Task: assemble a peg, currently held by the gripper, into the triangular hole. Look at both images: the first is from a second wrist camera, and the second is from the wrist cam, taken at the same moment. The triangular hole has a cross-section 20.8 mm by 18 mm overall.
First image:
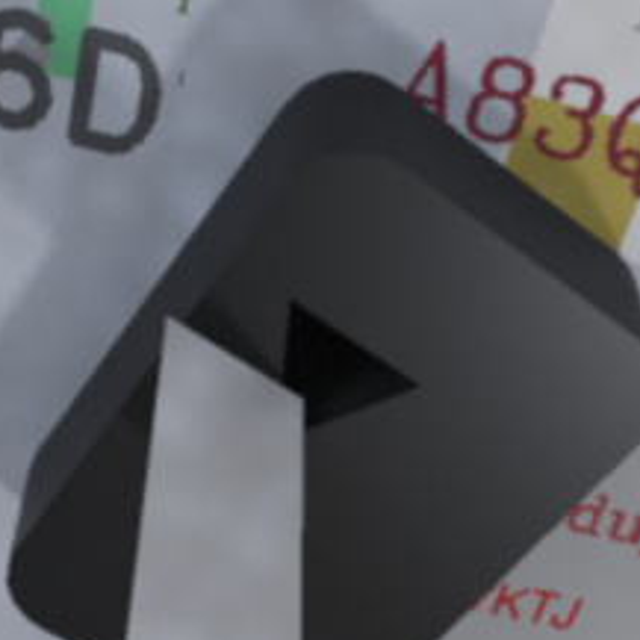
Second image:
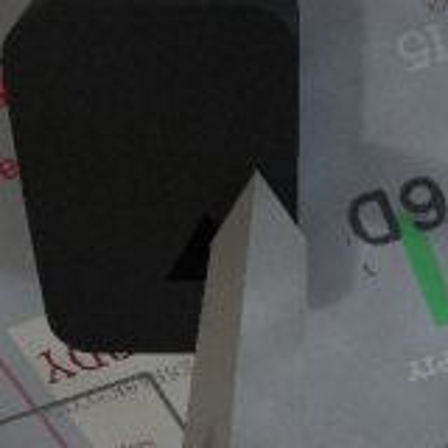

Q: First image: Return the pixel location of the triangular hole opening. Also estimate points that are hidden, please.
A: (329, 377)

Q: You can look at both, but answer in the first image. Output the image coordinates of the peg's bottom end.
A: (211, 392)

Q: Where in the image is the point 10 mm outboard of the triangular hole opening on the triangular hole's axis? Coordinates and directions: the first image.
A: (329, 420)

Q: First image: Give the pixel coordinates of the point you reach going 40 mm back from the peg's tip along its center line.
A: (195, 587)

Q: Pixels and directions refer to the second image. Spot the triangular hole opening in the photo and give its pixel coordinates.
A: (208, 258)

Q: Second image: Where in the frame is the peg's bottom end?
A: (258, 218)

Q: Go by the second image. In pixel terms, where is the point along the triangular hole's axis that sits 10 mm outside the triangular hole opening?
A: (205, 285)

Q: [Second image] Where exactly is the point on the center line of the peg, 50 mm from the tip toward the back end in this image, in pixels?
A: (245, 371)

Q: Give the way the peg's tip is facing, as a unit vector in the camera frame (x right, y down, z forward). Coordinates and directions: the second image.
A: [0.00, -0.71, 0.70]

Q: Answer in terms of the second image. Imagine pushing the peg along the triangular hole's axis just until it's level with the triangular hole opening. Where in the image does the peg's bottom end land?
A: (258, 217)

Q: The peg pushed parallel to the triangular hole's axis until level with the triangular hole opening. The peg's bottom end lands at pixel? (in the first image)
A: (211, 391)

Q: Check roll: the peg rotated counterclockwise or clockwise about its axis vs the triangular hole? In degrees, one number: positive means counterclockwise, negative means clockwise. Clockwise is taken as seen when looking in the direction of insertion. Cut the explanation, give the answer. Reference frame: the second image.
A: 1

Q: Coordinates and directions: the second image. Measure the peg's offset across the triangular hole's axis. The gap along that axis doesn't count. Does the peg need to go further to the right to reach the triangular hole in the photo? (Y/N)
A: N

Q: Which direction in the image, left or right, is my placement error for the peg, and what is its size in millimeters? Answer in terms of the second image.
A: Right, 9.5 mm

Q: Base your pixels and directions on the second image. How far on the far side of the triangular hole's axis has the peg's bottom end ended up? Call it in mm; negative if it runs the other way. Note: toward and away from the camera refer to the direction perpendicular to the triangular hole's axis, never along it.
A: -11.9

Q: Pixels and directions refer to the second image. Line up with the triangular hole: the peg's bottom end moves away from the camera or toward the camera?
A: away

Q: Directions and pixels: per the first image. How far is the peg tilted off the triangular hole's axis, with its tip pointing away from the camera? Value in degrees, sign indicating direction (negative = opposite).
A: 0
